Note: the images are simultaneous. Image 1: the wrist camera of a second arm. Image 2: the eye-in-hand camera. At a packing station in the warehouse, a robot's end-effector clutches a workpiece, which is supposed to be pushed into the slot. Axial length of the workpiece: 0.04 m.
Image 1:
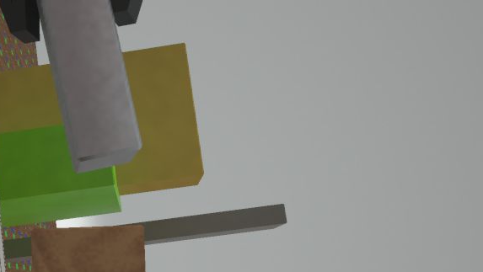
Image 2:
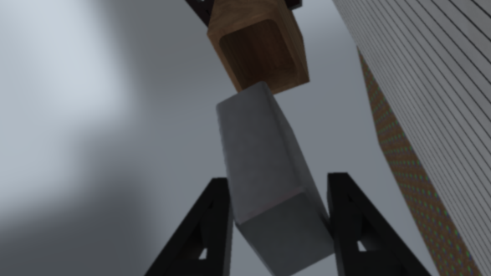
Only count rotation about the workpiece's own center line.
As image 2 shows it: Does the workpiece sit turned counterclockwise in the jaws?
yes
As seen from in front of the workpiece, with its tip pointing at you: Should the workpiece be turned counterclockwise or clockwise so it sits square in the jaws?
counterclockwise
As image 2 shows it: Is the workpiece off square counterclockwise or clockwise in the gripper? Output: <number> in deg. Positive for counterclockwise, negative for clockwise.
24
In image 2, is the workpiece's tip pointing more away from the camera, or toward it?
away
